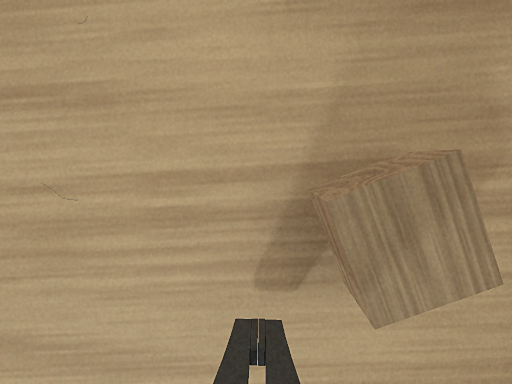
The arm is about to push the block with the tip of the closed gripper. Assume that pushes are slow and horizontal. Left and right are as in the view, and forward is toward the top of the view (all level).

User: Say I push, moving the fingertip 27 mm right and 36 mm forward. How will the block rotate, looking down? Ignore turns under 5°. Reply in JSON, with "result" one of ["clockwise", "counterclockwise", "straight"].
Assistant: {"result": "clockwise"}
